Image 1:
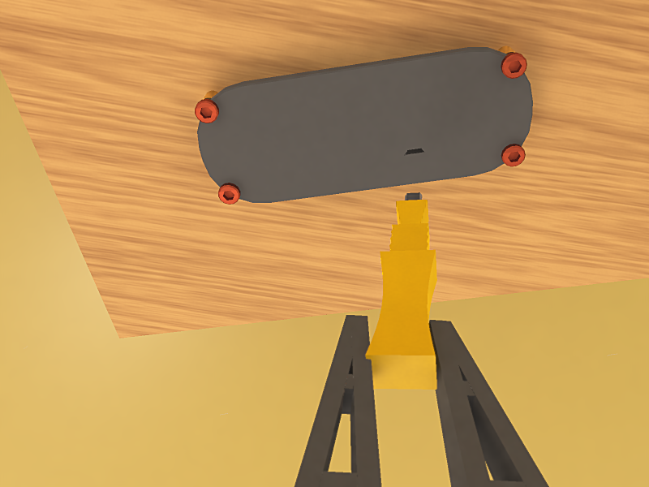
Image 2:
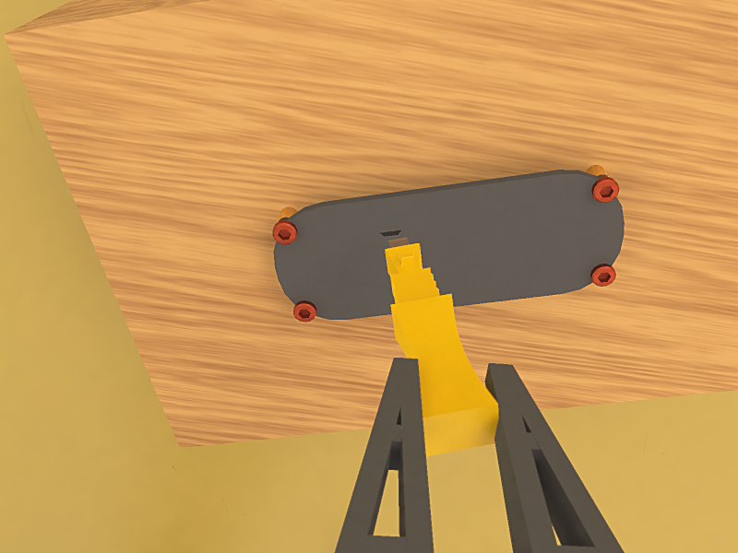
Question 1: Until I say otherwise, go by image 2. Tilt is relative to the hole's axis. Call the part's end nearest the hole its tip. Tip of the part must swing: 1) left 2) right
2
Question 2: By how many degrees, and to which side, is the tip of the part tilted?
8° to the left
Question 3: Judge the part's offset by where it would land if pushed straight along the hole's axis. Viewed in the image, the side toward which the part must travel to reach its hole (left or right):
Left
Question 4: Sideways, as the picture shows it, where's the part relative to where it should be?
Too far right
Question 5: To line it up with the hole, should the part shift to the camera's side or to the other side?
the other side
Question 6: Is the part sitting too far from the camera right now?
No
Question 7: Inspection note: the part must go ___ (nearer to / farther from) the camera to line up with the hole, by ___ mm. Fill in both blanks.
Farther from, 6.1 mm
